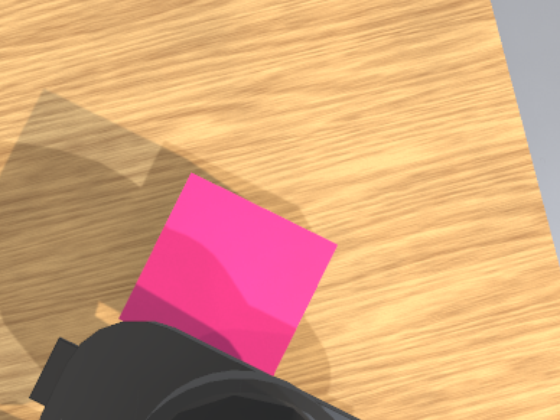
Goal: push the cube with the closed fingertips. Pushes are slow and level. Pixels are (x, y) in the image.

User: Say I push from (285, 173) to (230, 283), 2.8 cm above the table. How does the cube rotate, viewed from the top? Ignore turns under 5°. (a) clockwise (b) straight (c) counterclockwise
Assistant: b
